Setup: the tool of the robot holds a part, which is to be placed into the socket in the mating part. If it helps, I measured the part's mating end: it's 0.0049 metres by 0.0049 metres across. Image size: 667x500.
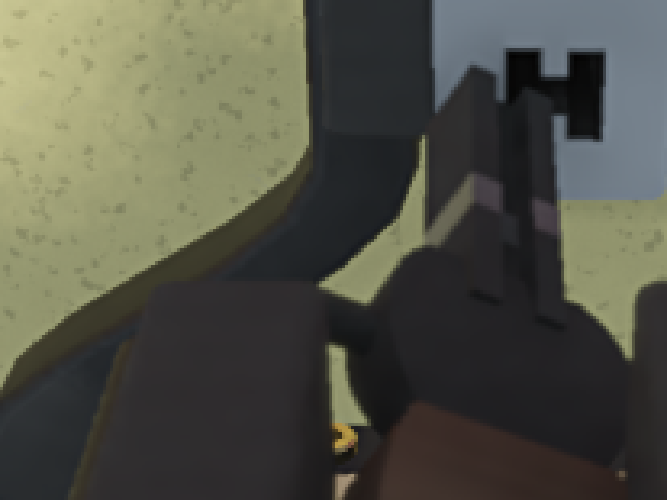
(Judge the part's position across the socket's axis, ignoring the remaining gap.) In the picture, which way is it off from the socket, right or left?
left
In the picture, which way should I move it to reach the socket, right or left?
right
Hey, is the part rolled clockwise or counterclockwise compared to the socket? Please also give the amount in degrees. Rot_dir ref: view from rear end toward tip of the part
clockwise, 30°
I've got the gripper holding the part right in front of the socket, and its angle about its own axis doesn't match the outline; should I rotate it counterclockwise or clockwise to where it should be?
Rotate it 30° counterclockwise.
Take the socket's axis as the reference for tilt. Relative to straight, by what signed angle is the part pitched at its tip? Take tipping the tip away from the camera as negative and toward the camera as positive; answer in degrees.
+14°
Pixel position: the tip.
(488,110)
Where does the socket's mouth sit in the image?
(554,95)
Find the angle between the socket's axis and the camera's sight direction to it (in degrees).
25°
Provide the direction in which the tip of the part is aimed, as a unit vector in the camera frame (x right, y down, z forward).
[-0.05, -0.67, 0.74]
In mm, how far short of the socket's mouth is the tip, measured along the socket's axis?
1 mm
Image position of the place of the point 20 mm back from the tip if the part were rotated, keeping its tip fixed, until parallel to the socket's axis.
(490,317)
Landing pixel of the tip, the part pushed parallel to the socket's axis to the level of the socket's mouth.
(488,103)
